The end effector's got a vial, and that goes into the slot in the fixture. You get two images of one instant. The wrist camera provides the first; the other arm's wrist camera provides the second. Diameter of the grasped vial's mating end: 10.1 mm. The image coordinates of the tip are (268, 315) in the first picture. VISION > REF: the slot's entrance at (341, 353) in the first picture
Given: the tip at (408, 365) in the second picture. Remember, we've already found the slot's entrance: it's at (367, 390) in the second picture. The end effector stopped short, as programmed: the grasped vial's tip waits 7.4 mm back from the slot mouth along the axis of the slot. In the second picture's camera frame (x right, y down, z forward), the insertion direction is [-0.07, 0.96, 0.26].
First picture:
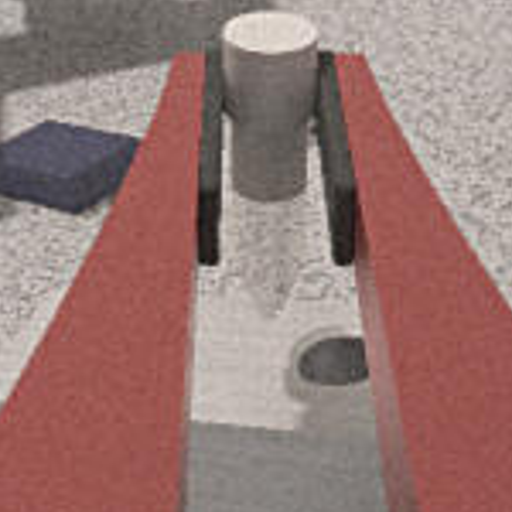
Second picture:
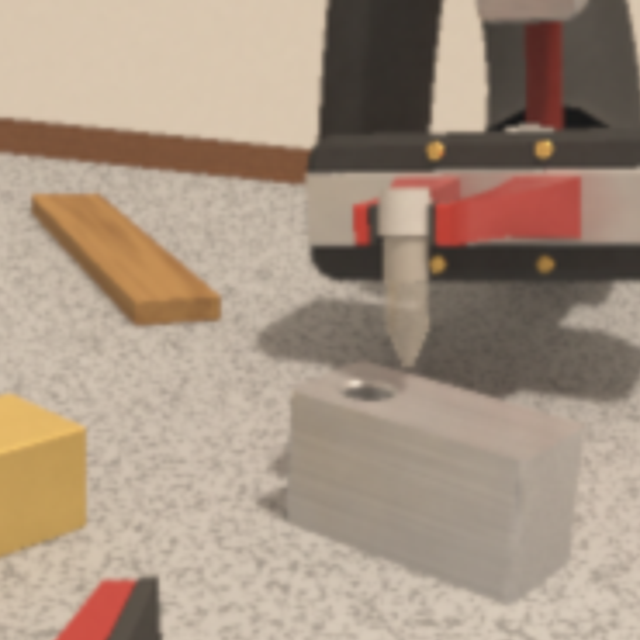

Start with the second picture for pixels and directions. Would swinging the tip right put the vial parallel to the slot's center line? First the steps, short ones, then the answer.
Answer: Tip at (408, 365)
30 mm back along its center line: (405, 240)
If it were straight, that would be at (416, 243)
The difference has a component of 11.3 px left
At about 4.25 px/mm, that's 11.3 / 4.25 = 2.7 mm
Its back end leans asin(2.7 / 30) = 5° that way, so its tip points right
=> no

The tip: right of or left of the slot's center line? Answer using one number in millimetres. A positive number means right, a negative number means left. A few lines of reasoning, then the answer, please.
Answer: Tip at (408, 365), slot at (367, 390)
Gap along the axis ≈ 7.4 mm
Pushed straight in, it lands at (405, 394)
Its miss has a component of 38.7 px right
Scale that way ≈ 4.15 px/mm
Offset = 38.7 / 4.15 = 9.3 mm
=> 9.3

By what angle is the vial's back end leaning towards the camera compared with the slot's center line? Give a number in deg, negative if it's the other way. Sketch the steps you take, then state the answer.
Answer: If it were straight, the vial would be seen about 71° from end-on
It's seen about 81° from end-on
Its back end leans 81 - 71 = 10° farther from the camera, so its tip points closer to the camera
=> -10
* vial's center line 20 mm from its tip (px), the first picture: (268, 185)
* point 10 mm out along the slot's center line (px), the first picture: (332, 284)
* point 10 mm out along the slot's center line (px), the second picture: (369, 350)
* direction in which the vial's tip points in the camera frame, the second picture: [0.02, 1.00, 0.10]
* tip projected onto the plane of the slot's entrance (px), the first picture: (274, 365)

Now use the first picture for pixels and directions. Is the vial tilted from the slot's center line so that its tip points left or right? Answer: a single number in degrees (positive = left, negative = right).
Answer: 7

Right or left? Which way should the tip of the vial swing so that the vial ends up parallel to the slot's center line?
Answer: right
